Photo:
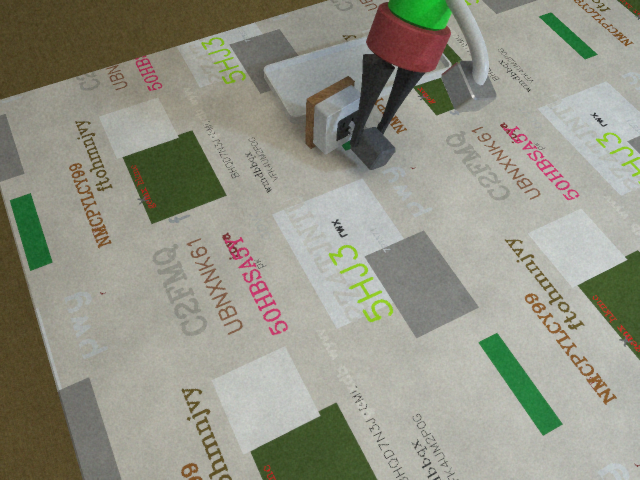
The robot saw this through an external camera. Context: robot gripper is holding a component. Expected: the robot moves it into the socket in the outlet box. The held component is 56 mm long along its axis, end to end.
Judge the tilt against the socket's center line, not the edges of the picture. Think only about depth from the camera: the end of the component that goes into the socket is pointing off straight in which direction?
Toward the camera

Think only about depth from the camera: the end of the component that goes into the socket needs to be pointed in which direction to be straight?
Away from the camera

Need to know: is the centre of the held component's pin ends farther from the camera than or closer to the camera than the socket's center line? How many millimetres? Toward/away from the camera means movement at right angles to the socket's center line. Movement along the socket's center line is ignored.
Can't tell exactly from this view: somewhere between 5.0 mm closer and 5.0 mm farther. I'd look again from closer, or from another side.

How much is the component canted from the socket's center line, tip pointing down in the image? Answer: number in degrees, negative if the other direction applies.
-4

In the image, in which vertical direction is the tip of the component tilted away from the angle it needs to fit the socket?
Up

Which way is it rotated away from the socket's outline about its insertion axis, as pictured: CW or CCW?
CW

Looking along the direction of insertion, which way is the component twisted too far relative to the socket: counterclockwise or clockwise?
clockwise
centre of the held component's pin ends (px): (351, 125)
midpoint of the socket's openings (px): (347, 125)
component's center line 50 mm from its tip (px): (380, 156)
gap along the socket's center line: 4.9 mm
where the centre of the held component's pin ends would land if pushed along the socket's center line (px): (348, 122)
